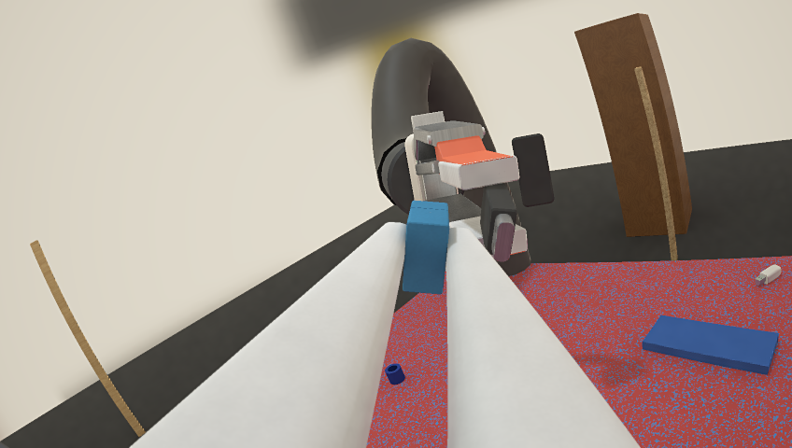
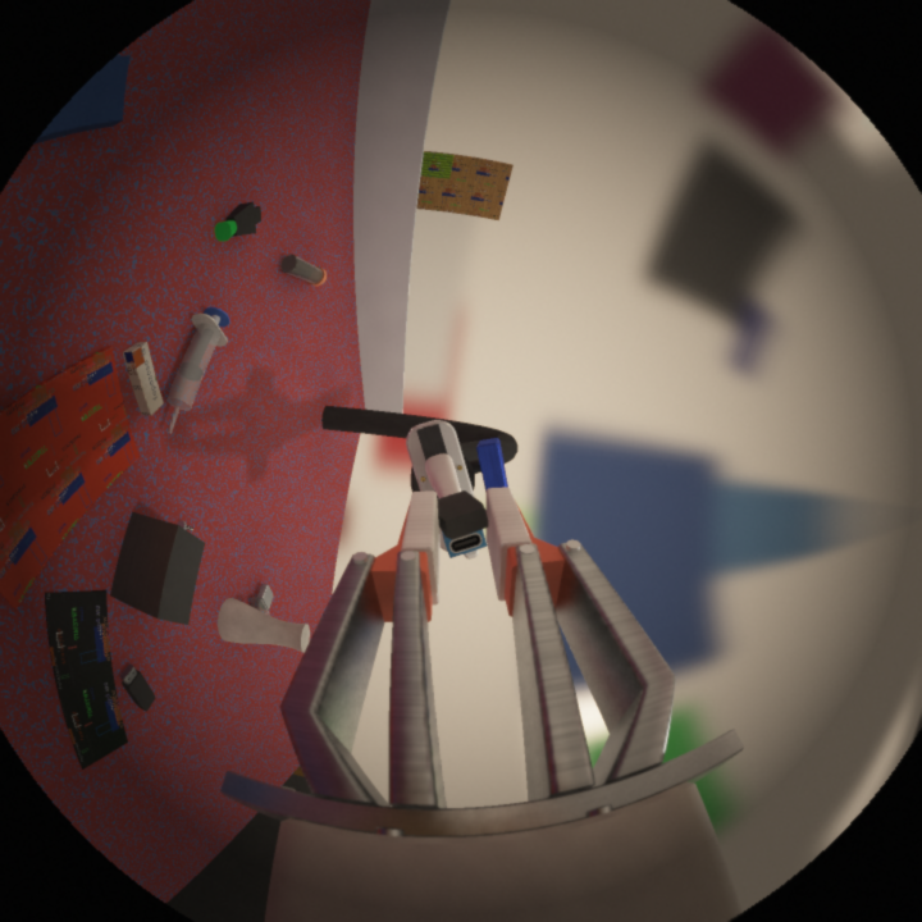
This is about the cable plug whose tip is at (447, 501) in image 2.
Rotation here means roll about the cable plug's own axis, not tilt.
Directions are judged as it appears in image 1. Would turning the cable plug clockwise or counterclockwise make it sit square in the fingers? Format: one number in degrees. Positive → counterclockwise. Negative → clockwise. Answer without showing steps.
13
